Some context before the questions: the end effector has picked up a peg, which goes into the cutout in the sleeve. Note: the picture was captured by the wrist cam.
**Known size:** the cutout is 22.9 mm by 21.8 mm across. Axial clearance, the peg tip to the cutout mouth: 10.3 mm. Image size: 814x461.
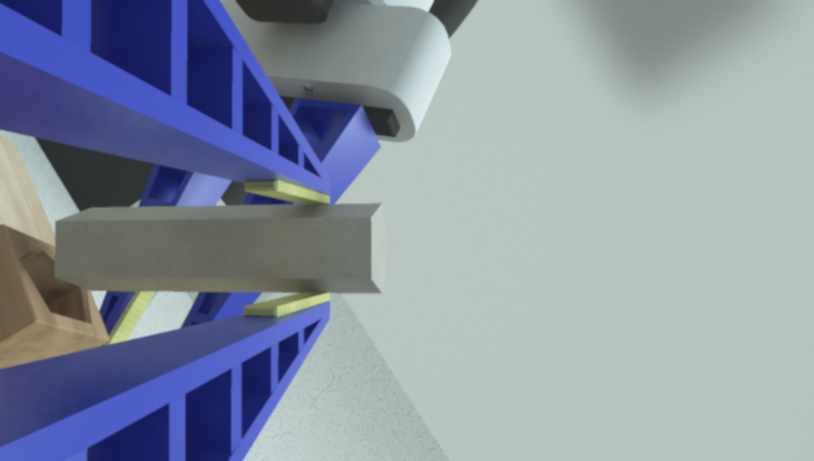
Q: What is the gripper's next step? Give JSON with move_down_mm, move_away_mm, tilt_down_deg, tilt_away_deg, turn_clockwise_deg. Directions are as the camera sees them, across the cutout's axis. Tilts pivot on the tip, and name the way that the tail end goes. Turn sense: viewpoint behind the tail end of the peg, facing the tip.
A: {"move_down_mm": 4.8, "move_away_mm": 0.4, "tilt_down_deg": -27, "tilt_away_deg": 21, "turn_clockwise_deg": 0}

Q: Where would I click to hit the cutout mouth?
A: [59, 284]

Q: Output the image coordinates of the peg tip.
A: [82, 249]

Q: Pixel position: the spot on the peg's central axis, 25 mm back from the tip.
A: [170, 248]

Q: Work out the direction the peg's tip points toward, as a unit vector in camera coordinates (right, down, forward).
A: [-0.99, 0.01, 0.15]

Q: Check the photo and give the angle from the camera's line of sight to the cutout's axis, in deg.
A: 64.8 degrees

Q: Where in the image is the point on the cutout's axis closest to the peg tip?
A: [94, 263]

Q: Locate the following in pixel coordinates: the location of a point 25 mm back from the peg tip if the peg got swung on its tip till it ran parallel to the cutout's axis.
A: [165, 199]

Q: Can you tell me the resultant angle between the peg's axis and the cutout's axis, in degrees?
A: 33.4 degrees
